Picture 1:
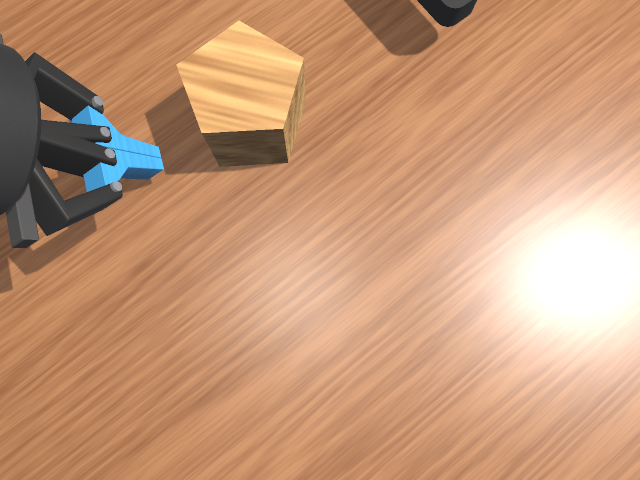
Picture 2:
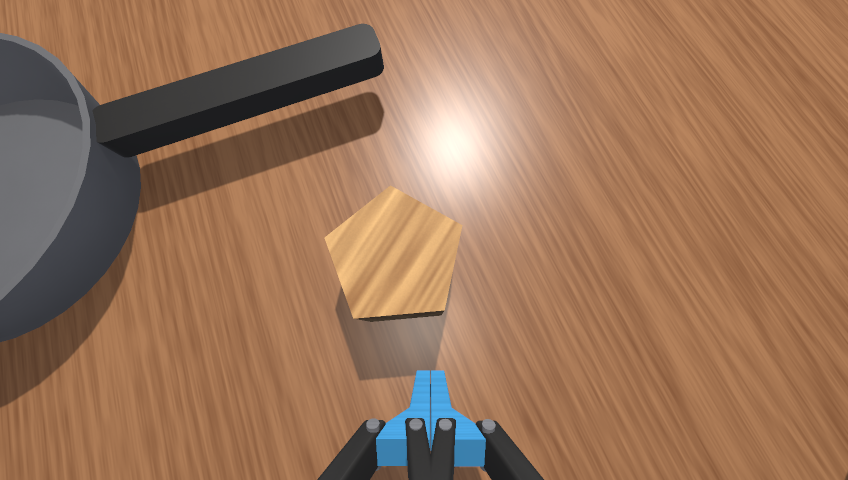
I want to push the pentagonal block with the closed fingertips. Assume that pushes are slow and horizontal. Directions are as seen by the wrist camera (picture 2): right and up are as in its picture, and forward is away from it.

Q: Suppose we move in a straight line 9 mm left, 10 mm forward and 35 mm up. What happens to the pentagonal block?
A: It slides along with almost no turn.

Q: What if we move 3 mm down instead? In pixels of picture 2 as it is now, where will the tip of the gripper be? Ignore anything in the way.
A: [430, 389]
